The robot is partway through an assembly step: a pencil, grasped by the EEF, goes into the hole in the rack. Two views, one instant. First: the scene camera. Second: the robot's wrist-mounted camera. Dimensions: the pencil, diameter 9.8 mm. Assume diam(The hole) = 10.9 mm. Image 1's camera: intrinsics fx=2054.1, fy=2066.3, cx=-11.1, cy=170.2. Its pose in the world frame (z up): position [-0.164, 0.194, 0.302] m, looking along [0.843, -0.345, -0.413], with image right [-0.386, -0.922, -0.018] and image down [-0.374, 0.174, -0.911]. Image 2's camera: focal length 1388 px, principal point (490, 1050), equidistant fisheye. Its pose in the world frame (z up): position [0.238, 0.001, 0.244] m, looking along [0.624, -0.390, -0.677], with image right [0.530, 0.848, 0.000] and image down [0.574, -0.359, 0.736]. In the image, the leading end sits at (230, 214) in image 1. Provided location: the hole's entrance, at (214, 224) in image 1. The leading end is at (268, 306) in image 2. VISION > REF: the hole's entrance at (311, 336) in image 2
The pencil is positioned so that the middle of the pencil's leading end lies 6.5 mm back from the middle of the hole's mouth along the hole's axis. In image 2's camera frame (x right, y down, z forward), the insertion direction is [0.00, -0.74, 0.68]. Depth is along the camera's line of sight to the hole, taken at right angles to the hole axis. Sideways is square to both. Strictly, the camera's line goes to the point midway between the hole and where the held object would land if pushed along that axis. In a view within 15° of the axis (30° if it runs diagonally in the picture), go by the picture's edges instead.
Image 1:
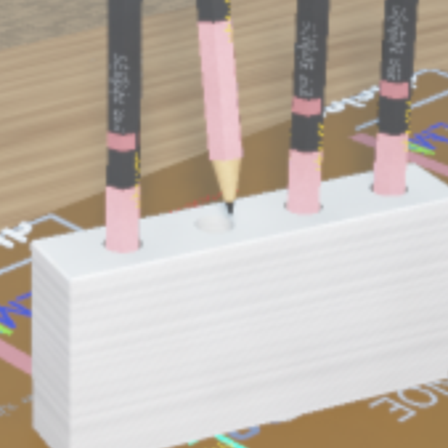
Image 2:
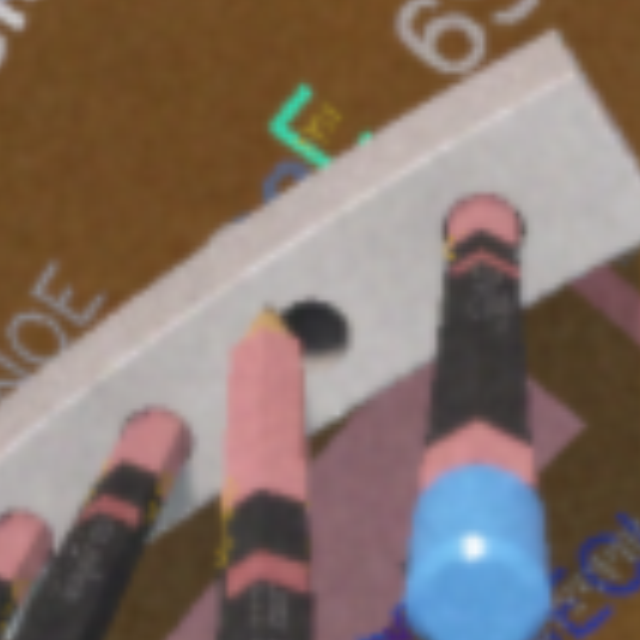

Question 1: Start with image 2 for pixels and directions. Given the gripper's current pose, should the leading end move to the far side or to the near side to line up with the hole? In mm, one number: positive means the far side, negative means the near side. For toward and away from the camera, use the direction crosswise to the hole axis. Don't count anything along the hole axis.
4.1
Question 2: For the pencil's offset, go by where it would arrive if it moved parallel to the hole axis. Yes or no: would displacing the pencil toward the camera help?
No
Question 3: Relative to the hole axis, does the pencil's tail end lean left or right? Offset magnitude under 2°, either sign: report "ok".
Right
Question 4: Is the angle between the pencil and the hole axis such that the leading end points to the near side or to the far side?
Near side
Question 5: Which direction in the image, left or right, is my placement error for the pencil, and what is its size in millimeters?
Left, 7.0 mm
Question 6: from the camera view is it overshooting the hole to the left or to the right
to the left
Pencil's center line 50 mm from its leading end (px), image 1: (215, 29)
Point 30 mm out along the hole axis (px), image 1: (217, 122)
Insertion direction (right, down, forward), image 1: [0.02, 0.91, 0.41]
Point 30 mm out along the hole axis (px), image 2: (283, 414)
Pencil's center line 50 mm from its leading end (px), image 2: (266, 512)
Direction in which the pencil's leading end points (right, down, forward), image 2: [-0.12, -0.82, 0.55]
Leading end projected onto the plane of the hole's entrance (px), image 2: (275, 293)
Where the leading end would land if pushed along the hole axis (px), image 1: (230, 236)
